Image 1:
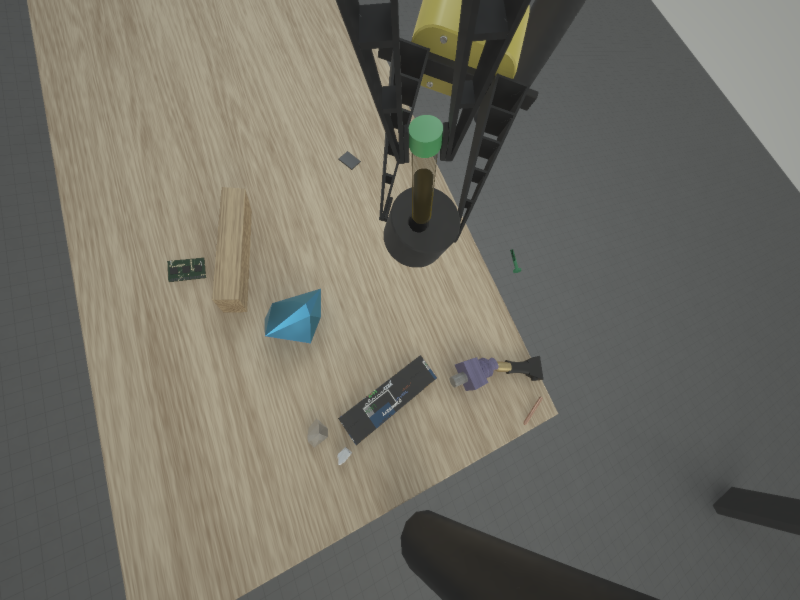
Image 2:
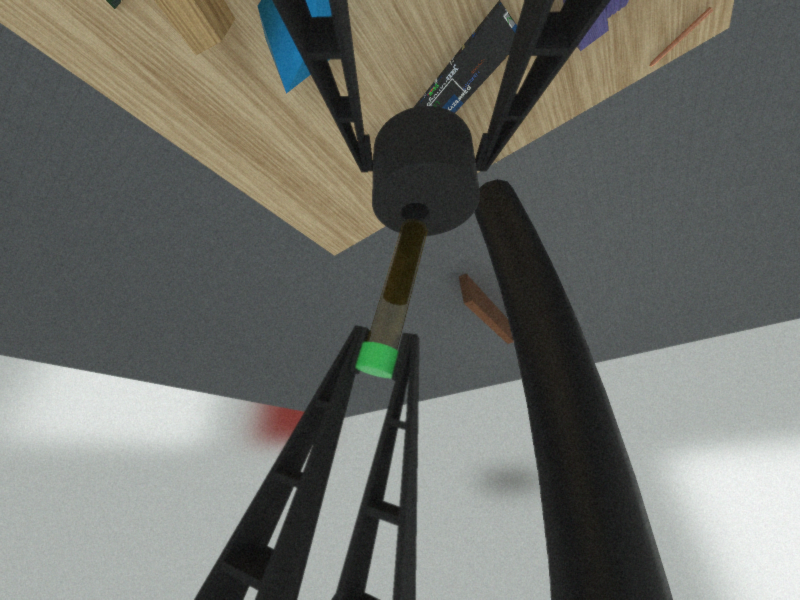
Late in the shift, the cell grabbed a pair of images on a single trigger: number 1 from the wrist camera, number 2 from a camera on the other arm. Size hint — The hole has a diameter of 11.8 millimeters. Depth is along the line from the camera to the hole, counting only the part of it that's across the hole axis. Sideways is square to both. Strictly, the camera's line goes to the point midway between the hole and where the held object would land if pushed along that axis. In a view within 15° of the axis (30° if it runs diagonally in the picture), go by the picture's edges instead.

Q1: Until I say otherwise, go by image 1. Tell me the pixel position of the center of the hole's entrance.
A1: (418, 222)

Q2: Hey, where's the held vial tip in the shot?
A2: (421, 216)

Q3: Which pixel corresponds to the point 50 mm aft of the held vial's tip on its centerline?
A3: (424, 149)

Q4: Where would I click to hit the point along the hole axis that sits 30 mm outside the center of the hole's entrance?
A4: (433, 196)

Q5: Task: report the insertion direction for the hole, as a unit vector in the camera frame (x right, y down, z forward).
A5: [-0.18, 0.18, 0.97]

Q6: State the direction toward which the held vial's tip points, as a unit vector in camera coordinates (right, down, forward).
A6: [0.06, 0.28, 0.96]

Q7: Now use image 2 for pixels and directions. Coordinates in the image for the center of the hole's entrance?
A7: (414, 213)

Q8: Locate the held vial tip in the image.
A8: (415, 226)

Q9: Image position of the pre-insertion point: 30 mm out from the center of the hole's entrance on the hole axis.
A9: (417, 277)

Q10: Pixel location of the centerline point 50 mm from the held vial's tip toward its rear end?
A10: (383, 341)

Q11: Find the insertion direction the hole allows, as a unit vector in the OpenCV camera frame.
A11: [-0.01, -0.92, 0.39]

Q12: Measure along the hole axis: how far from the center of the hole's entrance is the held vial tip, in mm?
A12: 7 mm

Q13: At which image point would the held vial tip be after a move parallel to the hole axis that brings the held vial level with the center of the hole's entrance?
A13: (414, 212)

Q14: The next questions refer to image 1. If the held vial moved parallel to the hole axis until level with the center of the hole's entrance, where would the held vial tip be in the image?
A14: (418, 221)

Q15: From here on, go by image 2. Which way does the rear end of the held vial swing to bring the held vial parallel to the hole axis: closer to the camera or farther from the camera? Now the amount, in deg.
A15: farther, 3.1°

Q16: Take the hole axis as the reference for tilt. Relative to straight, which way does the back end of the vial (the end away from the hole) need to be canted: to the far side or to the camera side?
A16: Far side

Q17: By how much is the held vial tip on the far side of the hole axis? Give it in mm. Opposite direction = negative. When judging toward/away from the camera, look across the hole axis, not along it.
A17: 0
